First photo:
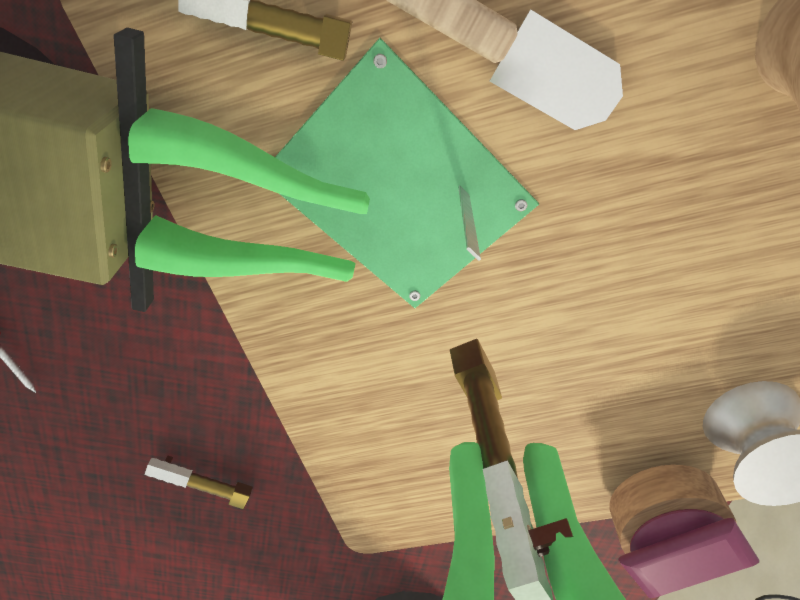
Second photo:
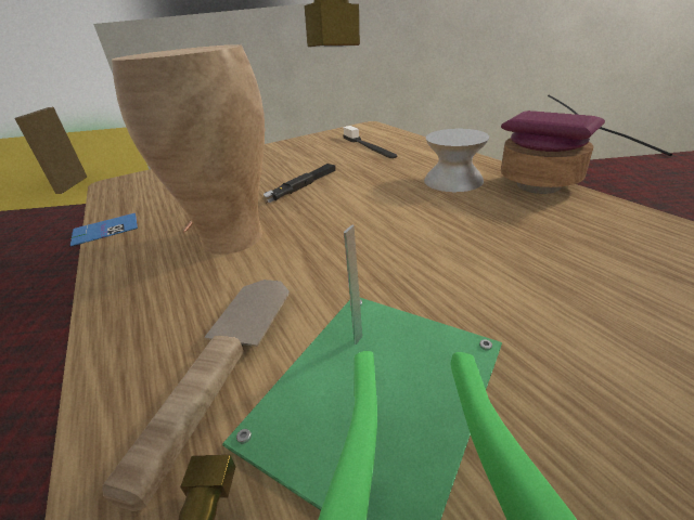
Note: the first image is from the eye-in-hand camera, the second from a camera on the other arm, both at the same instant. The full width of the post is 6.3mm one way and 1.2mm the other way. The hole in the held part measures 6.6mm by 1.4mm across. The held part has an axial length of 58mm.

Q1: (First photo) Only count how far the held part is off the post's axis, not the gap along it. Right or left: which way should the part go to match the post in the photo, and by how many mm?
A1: Right, 4 mm
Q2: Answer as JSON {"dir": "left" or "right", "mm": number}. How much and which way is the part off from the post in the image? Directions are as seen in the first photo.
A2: {"dir": "left", "mm": 4}
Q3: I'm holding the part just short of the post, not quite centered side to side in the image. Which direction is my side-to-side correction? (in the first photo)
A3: Rightward.
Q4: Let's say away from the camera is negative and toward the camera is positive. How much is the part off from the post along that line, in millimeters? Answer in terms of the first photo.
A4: +1 mm
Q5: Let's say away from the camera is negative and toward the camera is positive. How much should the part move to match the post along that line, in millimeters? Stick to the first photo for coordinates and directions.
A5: -1 mm
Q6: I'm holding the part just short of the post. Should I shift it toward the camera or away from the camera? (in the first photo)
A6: I should shift it away from the camera.
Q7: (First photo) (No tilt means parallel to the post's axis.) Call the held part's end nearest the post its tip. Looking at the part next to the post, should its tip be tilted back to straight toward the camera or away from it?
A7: Its tip should be tilted back away from the camera.
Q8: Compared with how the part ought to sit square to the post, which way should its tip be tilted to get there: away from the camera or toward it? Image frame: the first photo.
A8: Away from the camera
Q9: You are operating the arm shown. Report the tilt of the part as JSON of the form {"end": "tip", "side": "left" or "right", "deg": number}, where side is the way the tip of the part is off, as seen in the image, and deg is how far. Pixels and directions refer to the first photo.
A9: {"end": "tip", "side": "left", "deg": 5}
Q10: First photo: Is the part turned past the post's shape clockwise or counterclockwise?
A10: clockwise
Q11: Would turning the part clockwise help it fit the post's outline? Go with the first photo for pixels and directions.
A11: No.
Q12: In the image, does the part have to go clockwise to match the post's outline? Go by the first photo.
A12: No.
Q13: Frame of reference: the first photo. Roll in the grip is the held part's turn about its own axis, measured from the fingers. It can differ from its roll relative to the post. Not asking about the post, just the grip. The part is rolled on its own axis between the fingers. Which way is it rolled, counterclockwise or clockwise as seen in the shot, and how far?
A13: Counterclockwise, 26°
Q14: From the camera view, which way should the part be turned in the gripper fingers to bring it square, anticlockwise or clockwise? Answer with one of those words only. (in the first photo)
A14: clockwise
